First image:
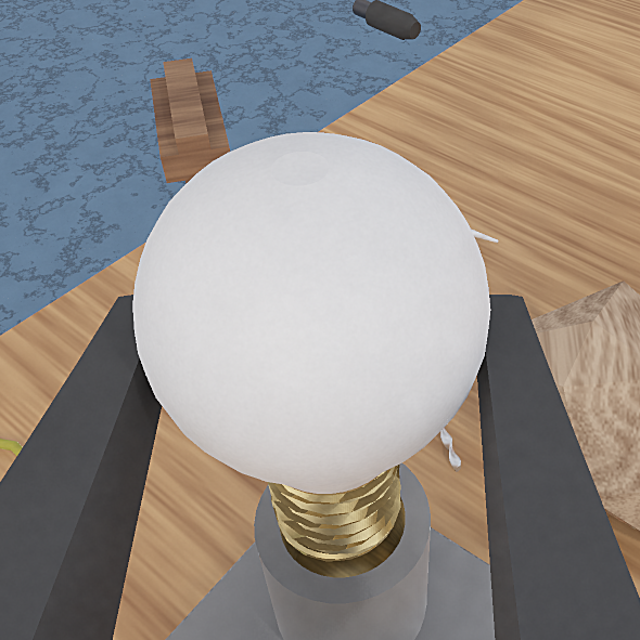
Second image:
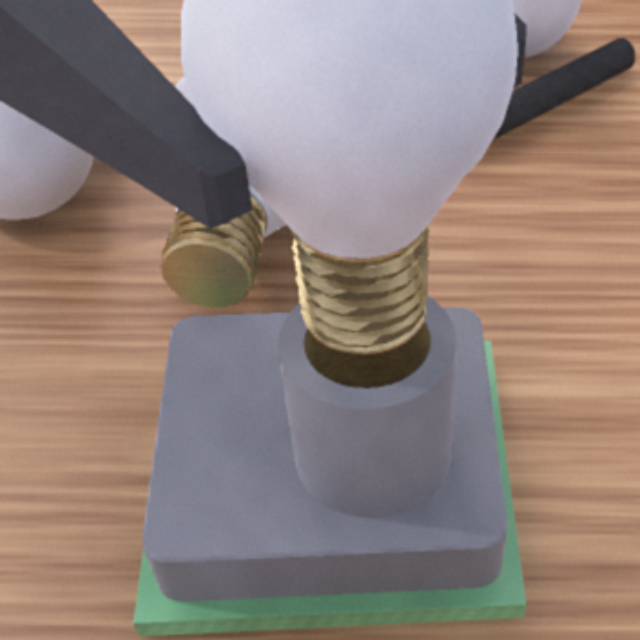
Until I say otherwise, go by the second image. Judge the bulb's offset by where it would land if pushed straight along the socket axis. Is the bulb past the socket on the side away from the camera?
Yes
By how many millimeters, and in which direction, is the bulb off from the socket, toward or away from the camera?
1.3 mm away from the camera
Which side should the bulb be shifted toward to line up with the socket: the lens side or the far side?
the lens side
